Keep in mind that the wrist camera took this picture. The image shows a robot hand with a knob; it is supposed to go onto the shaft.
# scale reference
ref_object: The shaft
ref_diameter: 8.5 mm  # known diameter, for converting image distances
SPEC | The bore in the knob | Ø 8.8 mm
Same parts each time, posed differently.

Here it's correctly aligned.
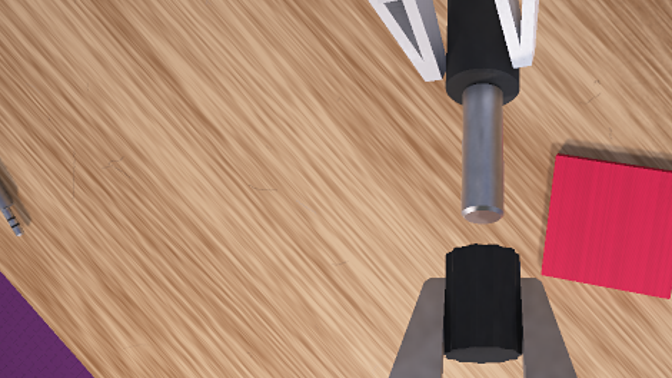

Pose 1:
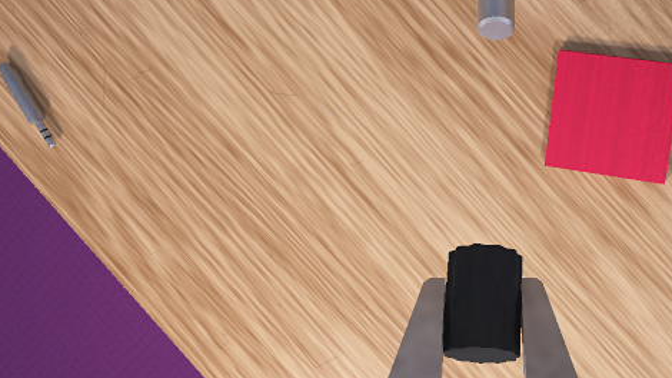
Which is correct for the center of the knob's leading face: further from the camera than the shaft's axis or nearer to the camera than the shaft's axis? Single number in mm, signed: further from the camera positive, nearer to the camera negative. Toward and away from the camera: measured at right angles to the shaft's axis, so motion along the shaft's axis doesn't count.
0
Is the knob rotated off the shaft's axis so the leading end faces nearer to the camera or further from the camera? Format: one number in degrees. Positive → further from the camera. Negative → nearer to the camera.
0
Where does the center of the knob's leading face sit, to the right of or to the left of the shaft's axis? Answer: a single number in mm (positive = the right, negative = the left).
-2
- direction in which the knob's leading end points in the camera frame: [0.05, -0.90, 0.44]

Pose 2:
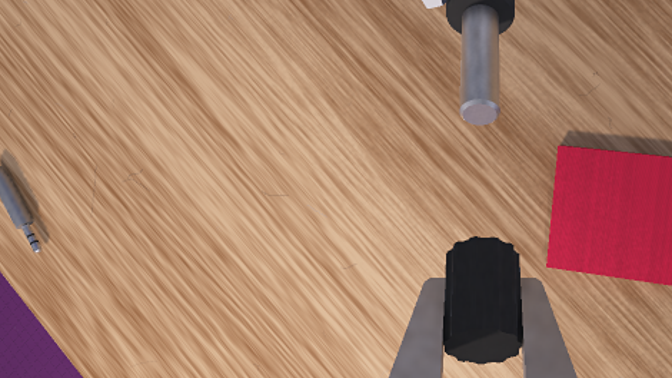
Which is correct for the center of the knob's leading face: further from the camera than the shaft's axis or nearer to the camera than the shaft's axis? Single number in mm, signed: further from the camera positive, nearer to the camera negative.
7
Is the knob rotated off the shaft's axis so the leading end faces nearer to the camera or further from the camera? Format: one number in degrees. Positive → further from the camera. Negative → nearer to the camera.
5
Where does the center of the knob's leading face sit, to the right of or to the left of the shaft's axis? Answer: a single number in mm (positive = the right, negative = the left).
1
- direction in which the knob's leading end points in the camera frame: [0.00, -0.77, 0.64]

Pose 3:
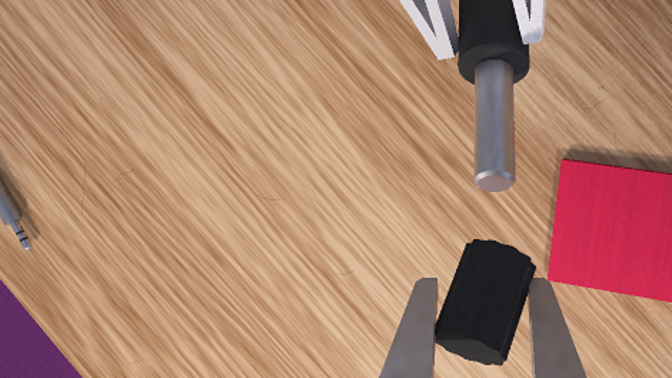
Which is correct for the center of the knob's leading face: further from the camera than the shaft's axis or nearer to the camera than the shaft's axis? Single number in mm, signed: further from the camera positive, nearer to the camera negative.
1
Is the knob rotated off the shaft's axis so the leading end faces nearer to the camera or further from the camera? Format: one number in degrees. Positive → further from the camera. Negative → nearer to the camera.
1
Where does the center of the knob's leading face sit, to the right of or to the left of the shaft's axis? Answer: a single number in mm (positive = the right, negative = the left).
1
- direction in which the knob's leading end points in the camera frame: [0.32, -0.82, 0.48]

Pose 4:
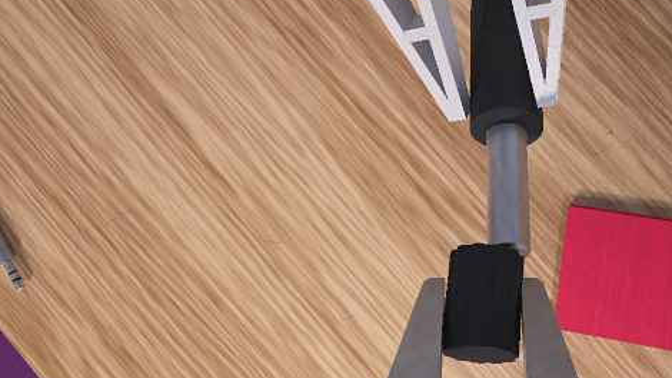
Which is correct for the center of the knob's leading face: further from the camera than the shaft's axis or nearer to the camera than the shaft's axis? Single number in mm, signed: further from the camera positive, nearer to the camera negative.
-2
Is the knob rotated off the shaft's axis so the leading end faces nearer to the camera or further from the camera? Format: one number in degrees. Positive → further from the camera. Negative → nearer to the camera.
-4
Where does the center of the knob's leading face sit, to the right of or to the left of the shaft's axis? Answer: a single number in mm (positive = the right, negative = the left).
-4
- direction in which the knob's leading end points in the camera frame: [0.07, -0.89, 0.45]

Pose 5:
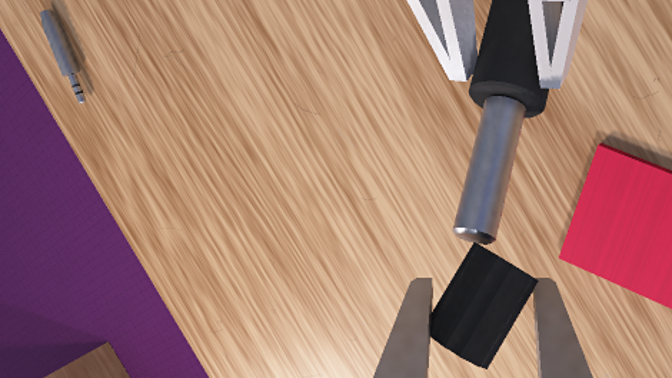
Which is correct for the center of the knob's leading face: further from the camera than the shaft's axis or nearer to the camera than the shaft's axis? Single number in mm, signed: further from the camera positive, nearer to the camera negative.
0
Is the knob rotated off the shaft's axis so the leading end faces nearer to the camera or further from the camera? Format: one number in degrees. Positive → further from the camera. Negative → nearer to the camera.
-11
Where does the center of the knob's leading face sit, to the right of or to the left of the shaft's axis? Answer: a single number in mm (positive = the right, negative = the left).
7
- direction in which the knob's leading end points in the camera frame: [0.52, -0.85, 0.11]

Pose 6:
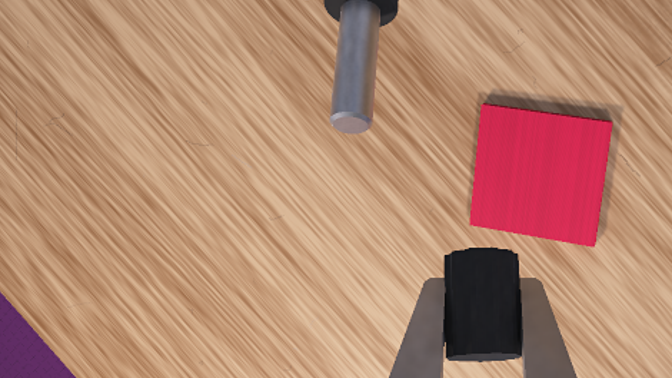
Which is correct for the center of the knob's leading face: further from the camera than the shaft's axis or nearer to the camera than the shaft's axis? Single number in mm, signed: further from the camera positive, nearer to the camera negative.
3
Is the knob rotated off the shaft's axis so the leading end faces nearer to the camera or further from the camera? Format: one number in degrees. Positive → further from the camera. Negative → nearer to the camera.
-5
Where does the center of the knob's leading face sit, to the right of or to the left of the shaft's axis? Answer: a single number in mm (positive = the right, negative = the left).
27
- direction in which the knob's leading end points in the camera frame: [-0.03, -0.94, 0.35]
